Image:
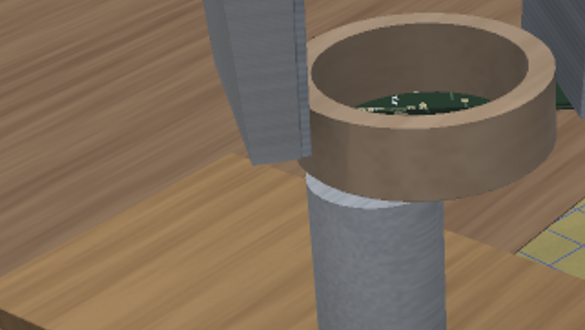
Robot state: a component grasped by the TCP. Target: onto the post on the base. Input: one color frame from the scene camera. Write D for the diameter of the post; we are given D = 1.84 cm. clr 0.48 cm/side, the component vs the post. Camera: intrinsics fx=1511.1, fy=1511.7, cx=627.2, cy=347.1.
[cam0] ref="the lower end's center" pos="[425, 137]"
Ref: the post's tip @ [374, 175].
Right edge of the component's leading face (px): [555, 130]
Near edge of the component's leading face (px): [430, 202]
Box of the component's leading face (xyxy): [293, 81, 556, 203]
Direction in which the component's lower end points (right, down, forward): [-0.01, 0.82, 0.58]
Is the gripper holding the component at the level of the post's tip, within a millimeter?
No
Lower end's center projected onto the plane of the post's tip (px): [427, 180]
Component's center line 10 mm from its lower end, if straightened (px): [423, 68]
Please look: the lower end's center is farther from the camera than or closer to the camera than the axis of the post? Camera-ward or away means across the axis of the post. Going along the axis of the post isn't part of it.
Closer
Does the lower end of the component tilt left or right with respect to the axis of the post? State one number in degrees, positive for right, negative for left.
2
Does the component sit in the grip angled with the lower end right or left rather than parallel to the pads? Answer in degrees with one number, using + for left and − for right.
-2
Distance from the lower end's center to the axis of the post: 7.3 mm
